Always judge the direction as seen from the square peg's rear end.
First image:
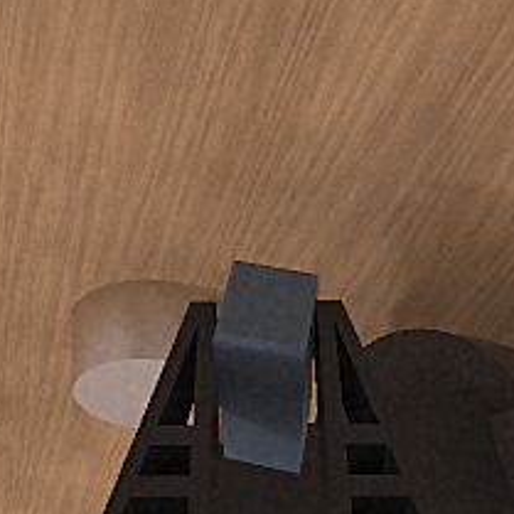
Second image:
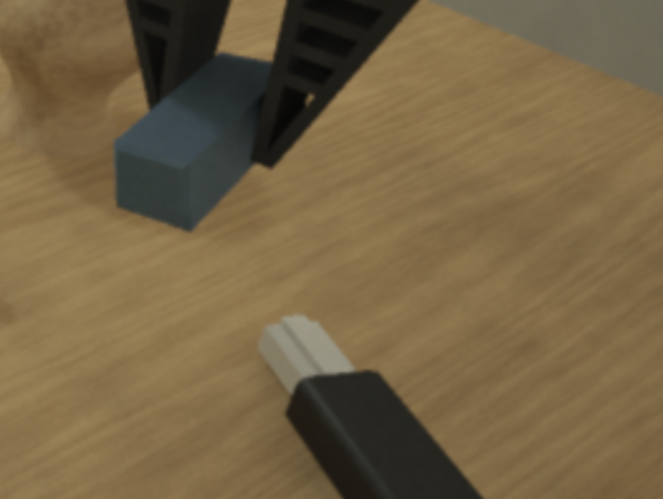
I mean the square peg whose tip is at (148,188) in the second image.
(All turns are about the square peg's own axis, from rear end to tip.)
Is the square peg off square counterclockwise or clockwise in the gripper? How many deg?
12° clockwise
